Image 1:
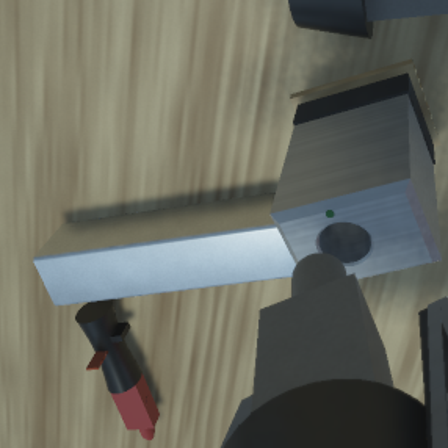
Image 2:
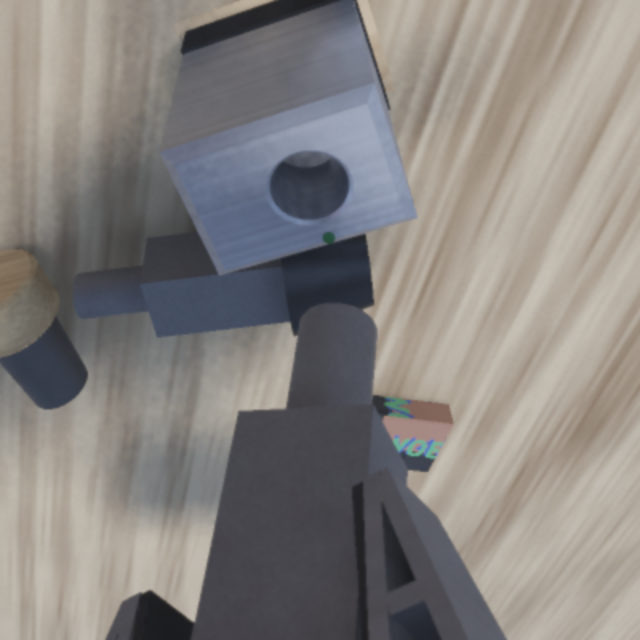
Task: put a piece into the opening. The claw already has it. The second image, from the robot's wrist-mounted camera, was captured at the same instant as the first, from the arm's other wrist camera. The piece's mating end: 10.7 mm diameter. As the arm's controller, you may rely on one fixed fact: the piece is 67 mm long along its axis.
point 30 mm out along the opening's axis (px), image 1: (332, 355)
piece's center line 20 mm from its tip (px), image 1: (324, 340)
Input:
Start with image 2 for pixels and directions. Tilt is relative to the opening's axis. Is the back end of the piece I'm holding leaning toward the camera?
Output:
No.
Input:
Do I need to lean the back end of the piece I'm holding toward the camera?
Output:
Yes.
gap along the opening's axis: 20.0 mm
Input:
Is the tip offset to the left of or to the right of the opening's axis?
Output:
right
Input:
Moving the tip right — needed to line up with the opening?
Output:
no
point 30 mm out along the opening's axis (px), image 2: (319, 319)
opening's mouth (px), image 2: (309, 188)
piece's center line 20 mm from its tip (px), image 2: (321, 463)
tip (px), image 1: (319, 276)
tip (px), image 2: (338, 325)
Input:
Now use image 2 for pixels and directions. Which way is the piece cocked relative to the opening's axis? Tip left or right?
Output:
right
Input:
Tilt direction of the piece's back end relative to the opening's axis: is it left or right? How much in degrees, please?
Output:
left, 10.5°
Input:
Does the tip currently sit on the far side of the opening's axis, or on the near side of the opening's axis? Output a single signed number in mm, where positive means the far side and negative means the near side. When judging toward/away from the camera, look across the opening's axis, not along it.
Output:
+10.0
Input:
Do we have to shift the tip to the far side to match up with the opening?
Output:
no
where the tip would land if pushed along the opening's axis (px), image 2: (330, 241)
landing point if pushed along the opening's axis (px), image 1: (328, 210)
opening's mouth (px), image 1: (344, 244)
